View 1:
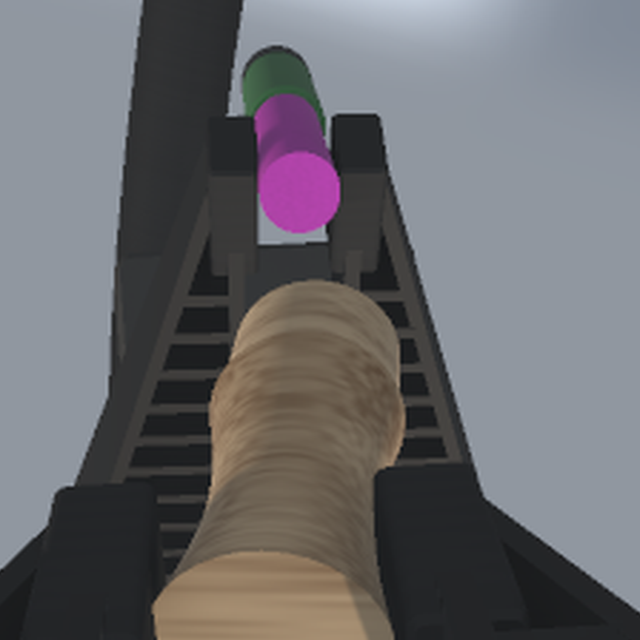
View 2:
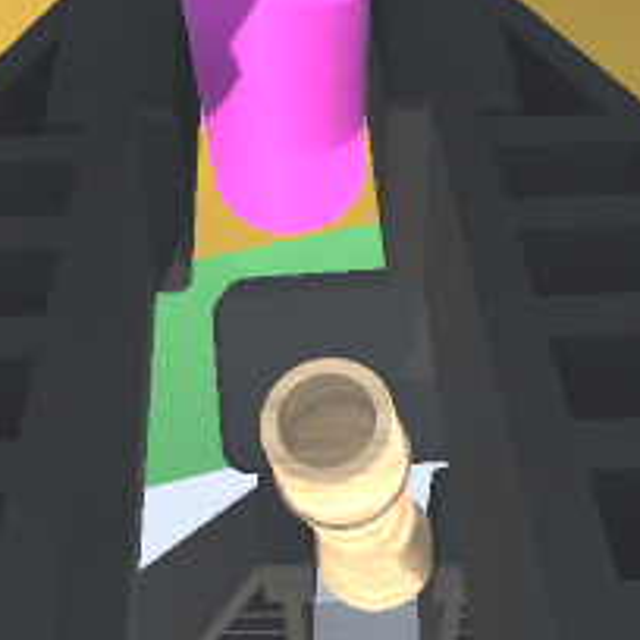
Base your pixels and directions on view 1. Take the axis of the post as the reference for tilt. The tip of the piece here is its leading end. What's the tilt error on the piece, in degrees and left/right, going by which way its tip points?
8° right
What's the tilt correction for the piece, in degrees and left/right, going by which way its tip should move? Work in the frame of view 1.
8° left
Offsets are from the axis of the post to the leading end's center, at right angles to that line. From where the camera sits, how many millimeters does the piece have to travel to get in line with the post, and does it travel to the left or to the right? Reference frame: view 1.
2 mm, to the right
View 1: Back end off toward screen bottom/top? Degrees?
Toward screen bottom, 7°
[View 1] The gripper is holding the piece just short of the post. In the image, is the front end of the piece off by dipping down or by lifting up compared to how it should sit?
up
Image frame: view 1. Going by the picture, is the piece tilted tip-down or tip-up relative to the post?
tip-up
